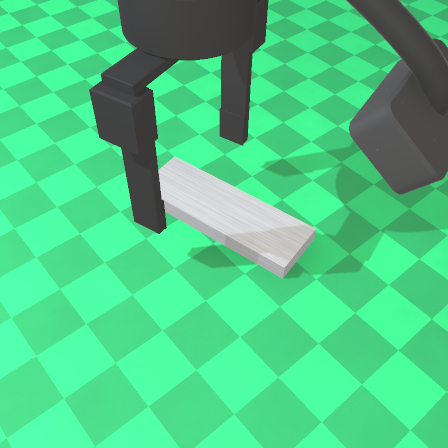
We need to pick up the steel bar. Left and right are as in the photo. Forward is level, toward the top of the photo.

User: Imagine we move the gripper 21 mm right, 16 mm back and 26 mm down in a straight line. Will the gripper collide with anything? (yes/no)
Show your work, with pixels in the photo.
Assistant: Path of the gripper's tip: (195, 178) to (224, 220)
Height above the table: 39 mm to 13 mm
Nothing is in the way.
Answer: no
